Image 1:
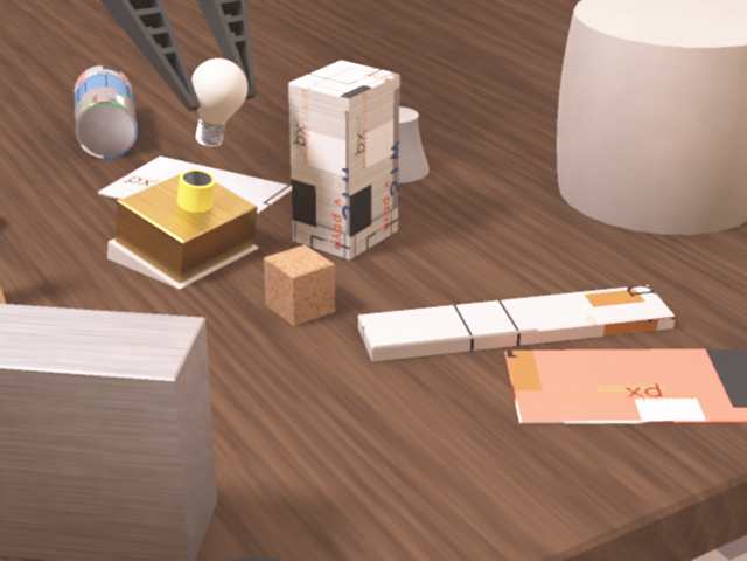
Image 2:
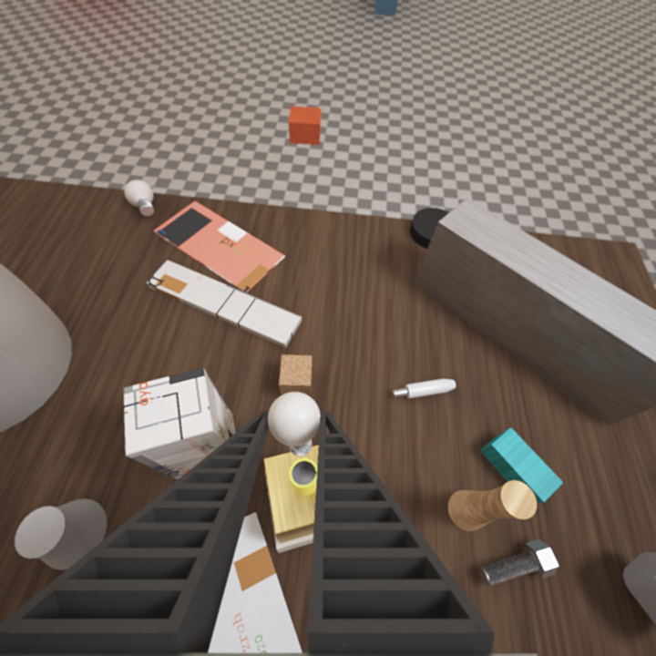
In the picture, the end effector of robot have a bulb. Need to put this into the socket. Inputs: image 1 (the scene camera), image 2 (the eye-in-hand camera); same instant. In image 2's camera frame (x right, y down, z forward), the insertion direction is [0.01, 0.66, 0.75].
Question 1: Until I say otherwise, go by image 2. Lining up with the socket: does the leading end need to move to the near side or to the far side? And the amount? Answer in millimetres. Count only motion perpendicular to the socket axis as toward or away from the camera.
5.3 mm to the near side
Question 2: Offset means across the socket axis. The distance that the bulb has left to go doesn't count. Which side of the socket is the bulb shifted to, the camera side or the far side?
The far side, 5.3 mm.
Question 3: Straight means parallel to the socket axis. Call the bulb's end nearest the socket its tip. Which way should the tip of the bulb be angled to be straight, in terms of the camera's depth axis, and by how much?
Away from the camera, 4°
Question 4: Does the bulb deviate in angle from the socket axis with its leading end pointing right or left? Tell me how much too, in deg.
2° right
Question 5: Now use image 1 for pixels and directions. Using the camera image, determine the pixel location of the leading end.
(208, 140)
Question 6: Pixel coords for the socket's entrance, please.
(197, 178)
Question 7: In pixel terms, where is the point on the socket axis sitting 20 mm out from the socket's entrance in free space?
(201, 139)
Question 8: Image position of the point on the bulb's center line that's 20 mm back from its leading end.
(216, 100)
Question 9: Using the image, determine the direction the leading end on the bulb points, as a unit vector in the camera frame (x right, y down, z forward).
[-0.24, 0.78, 0.58]
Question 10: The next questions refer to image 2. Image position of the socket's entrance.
(303, 472)
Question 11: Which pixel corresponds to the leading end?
(300, 446)
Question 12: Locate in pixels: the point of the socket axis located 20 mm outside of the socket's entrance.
(301, 458)
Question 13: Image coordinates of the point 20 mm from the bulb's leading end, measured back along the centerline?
(296, 425)
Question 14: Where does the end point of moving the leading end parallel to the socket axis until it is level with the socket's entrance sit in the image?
(303, 463)
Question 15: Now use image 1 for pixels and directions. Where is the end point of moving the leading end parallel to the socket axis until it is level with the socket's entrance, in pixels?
(204, 184)
